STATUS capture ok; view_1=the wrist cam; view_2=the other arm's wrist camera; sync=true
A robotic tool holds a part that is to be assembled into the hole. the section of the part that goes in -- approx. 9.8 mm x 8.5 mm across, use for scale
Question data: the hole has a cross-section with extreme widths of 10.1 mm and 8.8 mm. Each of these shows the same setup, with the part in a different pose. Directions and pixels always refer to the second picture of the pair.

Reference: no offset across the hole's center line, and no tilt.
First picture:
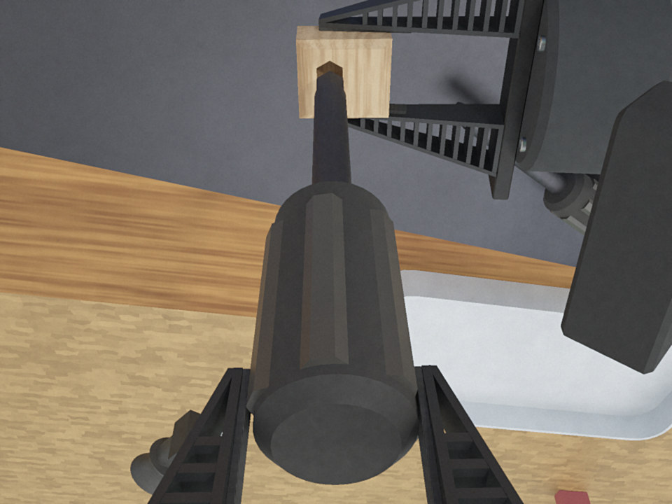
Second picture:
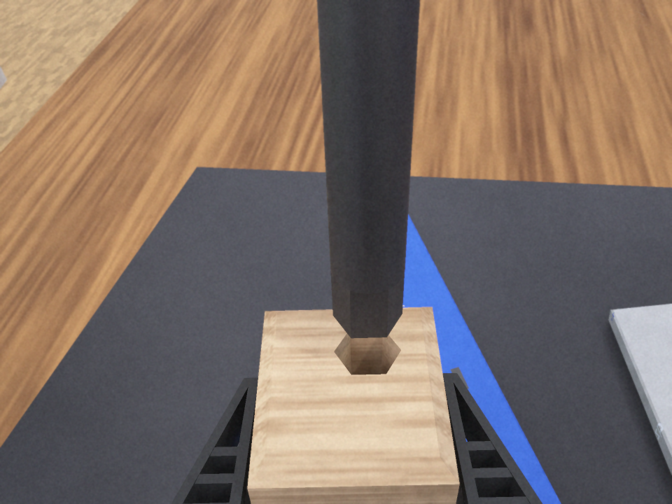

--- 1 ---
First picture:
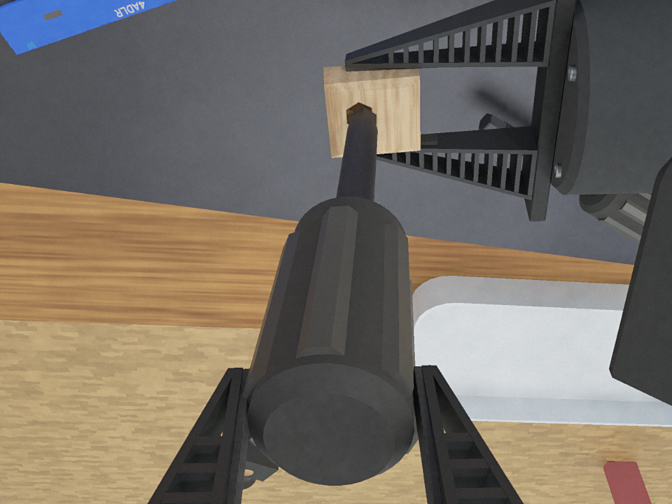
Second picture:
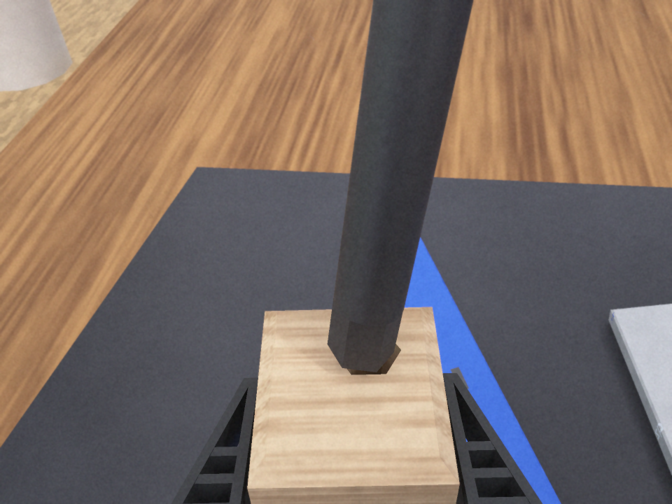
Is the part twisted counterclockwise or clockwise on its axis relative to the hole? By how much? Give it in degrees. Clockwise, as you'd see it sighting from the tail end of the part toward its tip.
clockwise, 4.7°
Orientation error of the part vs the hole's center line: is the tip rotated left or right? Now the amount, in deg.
left, 7.5°
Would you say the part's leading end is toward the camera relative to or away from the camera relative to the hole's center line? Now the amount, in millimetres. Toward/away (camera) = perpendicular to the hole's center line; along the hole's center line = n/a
toward, 1 mm
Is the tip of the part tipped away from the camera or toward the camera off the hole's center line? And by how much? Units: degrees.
toward, 4.9°
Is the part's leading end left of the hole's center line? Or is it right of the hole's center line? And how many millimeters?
left, 1 mm
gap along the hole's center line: 1 mm

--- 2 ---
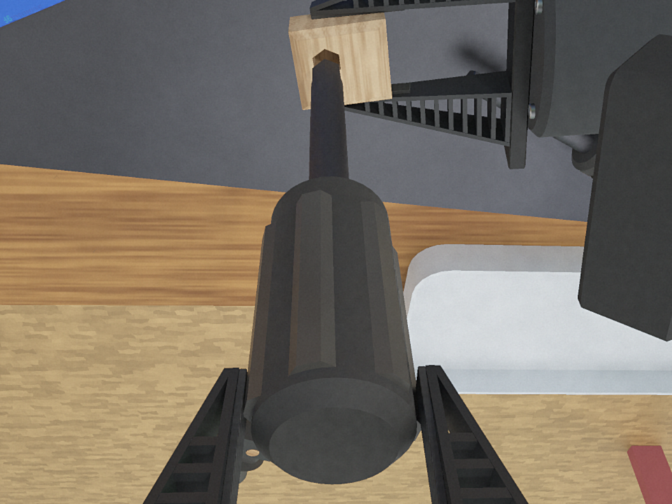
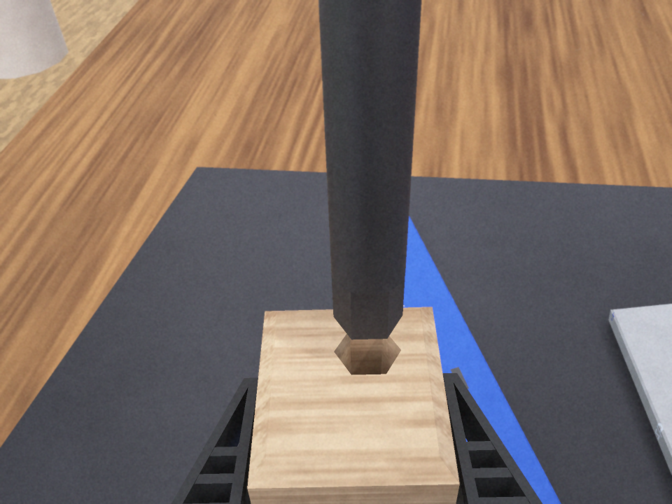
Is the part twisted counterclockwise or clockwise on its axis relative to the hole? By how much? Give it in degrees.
0.0°
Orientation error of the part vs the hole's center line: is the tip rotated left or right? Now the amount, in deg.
left, 0.1°
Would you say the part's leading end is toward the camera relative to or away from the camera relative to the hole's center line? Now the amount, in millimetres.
0 mm
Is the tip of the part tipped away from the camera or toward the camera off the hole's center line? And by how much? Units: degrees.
away, 0.1°
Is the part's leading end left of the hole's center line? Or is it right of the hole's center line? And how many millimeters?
0 mm
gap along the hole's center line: 7 mm

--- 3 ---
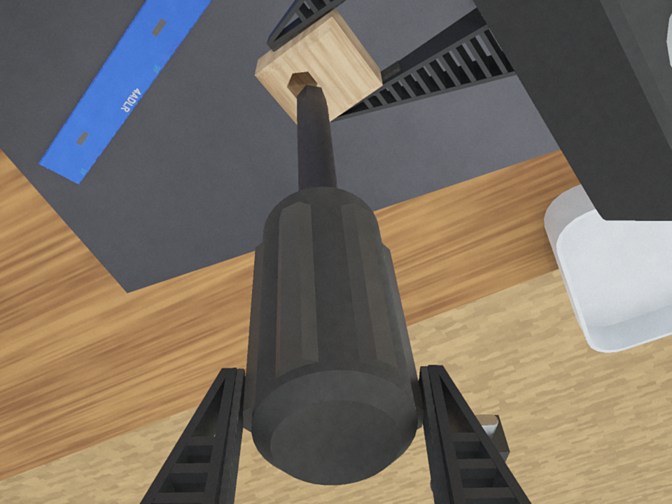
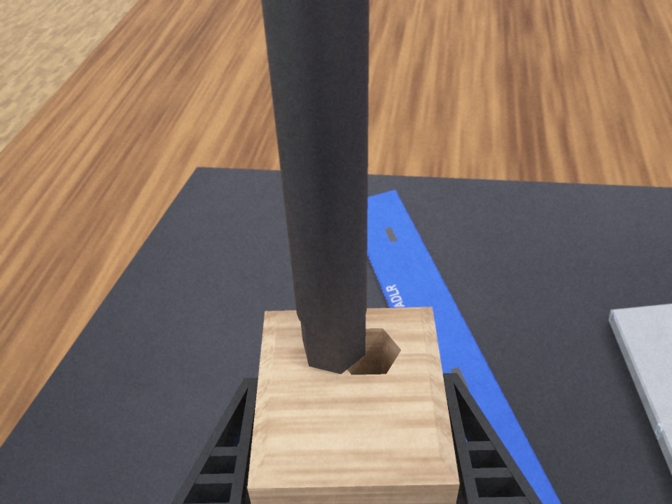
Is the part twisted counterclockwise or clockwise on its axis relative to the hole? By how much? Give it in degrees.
clockwise, 17.6°
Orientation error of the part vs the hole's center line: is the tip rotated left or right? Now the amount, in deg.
left, 0.1°
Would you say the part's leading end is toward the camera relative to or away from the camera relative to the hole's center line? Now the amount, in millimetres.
0 mm
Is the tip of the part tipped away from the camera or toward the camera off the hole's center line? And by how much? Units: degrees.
away, 3.2°
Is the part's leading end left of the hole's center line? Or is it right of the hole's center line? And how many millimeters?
left, 5 mm
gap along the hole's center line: 0 mm
